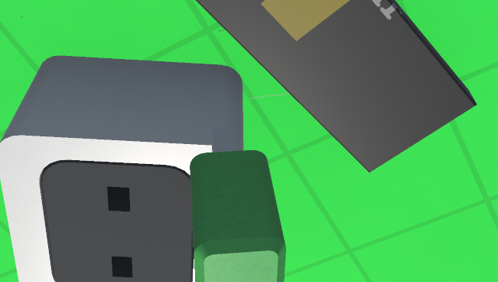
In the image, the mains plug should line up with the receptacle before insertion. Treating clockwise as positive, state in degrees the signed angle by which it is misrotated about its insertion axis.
-4°
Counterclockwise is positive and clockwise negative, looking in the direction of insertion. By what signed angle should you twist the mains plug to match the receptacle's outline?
-4°
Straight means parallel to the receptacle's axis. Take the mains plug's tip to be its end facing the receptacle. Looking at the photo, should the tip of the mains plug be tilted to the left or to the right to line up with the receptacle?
To the right.
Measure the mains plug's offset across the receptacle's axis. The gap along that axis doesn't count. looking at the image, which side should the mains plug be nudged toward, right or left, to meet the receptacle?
left
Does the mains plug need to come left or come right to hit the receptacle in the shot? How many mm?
Left, 21 mm
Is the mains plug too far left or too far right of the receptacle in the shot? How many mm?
Right, 21 mm
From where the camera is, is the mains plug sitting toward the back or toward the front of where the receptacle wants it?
front
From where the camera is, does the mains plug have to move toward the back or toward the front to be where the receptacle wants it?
back
